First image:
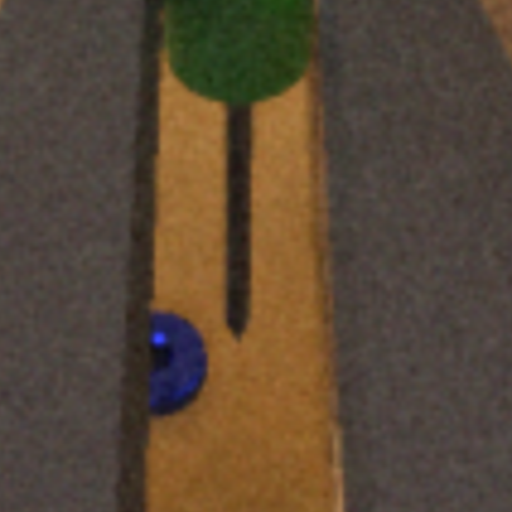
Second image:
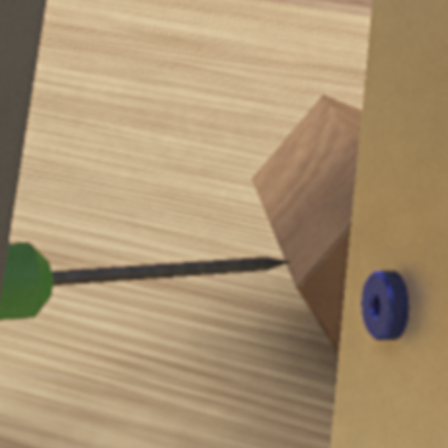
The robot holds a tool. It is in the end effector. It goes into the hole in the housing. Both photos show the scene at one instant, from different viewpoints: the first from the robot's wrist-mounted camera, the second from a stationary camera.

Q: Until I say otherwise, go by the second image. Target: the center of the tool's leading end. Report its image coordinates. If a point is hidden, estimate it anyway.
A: [288, 262]
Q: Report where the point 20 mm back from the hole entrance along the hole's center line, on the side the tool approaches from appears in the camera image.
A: [218, 312]
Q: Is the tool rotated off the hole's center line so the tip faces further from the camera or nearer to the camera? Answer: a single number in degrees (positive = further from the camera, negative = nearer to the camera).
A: -1
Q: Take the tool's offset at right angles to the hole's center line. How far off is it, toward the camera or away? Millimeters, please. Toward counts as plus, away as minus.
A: -5.4 mm
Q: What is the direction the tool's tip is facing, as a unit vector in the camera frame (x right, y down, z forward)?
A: [0.92, -0.10, 0.38]
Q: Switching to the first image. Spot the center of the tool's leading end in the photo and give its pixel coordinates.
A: [237, 340]
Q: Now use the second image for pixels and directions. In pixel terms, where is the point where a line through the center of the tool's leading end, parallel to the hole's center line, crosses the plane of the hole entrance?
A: [353, 260]
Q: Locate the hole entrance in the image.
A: [374, 305]
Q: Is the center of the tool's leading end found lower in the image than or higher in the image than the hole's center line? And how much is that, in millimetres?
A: higher, 5.5 mm
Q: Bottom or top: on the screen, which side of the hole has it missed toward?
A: top
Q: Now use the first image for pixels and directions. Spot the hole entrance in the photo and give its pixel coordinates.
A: [154, 353]
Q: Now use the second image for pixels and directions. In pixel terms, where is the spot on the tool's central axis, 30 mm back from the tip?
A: [45, 278]
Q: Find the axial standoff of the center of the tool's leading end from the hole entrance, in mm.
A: 8.6 mm
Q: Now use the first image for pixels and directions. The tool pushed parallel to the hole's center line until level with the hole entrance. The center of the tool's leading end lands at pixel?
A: [238, 396]
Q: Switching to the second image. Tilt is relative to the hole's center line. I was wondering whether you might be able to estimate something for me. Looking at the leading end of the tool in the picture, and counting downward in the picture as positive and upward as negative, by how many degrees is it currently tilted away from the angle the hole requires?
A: -2°
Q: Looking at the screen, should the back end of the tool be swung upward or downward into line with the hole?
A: upward
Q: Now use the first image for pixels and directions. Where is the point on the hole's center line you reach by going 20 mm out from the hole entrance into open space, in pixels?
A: [140, 210]
